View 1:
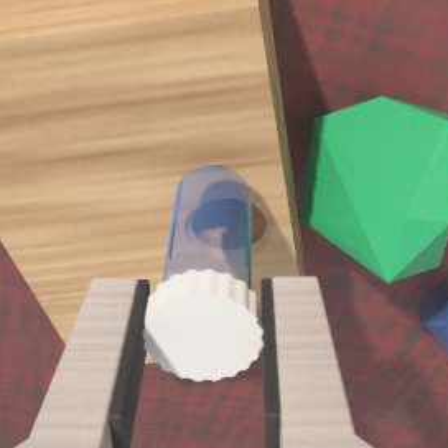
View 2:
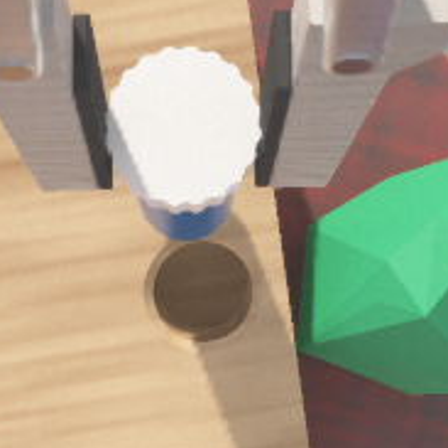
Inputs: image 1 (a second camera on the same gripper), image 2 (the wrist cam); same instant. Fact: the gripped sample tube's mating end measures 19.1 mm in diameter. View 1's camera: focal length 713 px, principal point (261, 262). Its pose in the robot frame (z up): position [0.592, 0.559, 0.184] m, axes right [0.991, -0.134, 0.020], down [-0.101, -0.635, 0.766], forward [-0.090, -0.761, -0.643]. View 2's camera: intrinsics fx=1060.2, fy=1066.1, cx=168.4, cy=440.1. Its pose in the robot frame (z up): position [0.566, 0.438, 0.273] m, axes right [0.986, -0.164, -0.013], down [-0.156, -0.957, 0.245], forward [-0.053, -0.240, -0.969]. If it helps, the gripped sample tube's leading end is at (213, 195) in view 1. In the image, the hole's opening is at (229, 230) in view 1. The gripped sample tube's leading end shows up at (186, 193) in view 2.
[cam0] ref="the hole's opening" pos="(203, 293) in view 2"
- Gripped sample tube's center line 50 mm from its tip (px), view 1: (203, 331)
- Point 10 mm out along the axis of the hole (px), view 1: (228, 257)
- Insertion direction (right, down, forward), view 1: [-0.02, -0.77, 0.64]
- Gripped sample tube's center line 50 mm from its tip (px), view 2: (182, 129)
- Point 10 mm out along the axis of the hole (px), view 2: (204, 298)
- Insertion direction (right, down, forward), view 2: [0.01, -0.25, 0.97]
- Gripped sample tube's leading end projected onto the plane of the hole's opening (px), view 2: (186, 193)
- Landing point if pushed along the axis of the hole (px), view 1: (214, 176)

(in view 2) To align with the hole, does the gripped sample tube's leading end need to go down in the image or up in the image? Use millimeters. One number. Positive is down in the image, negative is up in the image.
21

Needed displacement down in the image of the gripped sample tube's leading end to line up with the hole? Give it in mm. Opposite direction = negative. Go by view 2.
21

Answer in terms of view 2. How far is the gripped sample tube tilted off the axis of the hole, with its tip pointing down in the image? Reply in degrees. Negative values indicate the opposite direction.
12

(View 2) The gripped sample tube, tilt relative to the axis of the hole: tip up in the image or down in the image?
Down

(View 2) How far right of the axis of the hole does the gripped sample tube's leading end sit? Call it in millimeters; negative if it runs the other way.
-4

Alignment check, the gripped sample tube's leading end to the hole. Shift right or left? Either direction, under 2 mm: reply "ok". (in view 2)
Right

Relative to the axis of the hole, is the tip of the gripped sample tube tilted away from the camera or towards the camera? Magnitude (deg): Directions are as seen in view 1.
Away, 12 degrees

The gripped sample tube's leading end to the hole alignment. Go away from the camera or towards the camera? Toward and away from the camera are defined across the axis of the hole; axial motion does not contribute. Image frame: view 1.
Away

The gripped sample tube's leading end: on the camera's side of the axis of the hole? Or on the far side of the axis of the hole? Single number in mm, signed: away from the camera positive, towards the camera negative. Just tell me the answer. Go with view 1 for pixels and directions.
-20
